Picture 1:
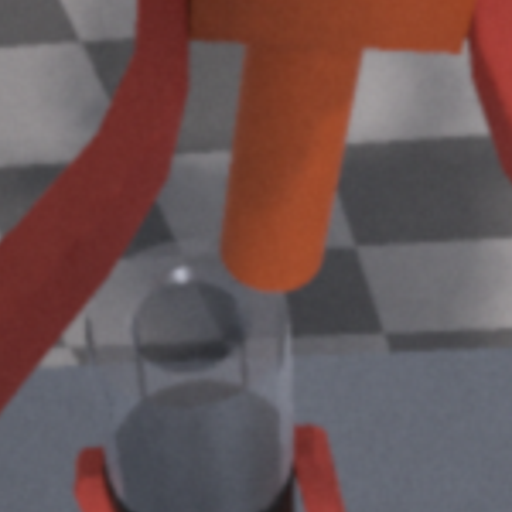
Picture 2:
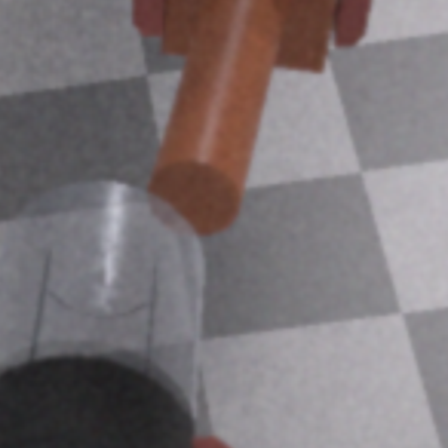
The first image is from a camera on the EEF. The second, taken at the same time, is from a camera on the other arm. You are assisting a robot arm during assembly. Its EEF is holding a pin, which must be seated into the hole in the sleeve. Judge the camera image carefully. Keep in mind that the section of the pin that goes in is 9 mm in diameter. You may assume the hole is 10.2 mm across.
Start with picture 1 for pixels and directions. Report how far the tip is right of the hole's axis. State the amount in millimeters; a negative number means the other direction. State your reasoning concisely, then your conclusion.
Tip at (270, 252), hole at (187, 320)
Gap along the axis ≈ 9.8 mm
Pushed straight in, it lands at (273, 321)
Its miss has a component of 85.9 px right
Scale that way ≈ 11.04 px/mm
Offset = 85.9 / 11.04 = 7.8 mm
Answer: +7.8

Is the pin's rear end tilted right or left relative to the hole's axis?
right

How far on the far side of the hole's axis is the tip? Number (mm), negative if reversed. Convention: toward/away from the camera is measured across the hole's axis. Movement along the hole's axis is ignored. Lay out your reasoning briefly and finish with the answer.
Picture 1: tip at (270, 252), hole at (187, 320)
Picture 2: tip at (192, 203), hole at (101, 267)
Let g be the gap along the axis, d the offset away from picture 1's camera, and s the offset to the right in picture 1
s ≈ 7.8 mm
In picture 1 it looks 4.9 mm out along the axis: 0.6 g + 0.8 d - 0.03 s = 4.9
In picture 2 it looks 6.9 mm out along the axis: 0.62 g - 0.78 d + 0.01 s = 6.9
Solving: g = 9.8 mm, d = -0.9 mm
Answer: -0.9

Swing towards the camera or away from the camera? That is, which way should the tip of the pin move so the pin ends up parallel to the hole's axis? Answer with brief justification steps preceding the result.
If it were straight, the pin would be seen about 39° from end-on
It's seen about 36° from end-on
Its rear end leans 39 - 36 = 3° towards the camera, so its tip points away from the camera
Answer: towards
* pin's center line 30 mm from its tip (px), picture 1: (309, 14)
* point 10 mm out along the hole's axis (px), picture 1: (180, 249)
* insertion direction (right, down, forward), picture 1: [0.03, 0.75, 0.66]
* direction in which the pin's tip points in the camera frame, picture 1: [-0.10, 0.71, 0.70]
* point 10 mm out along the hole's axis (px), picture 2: (109, 201)
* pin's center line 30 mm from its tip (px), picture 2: (240, 24)
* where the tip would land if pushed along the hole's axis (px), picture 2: (188, 268)

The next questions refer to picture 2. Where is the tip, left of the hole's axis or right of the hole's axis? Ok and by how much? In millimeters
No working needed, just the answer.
right, 7.8 mm

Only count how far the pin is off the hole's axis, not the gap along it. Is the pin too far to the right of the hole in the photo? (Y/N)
Y
